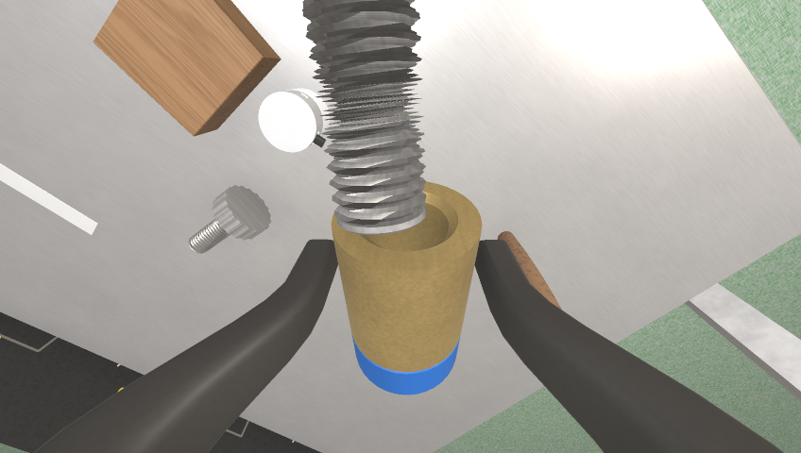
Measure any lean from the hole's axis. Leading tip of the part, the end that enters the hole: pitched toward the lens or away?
Toward the lens

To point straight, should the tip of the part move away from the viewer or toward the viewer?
away

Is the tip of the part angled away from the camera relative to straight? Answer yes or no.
no

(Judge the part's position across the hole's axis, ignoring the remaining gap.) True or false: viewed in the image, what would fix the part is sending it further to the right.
True

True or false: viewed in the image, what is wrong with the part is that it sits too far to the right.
False

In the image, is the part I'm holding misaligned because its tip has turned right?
Yes

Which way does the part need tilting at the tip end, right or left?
Left

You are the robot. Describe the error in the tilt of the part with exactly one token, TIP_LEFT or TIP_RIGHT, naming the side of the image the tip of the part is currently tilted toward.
TIP_RIGHT

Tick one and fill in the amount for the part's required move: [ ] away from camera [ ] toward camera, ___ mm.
Away from camera, 5.5 mm
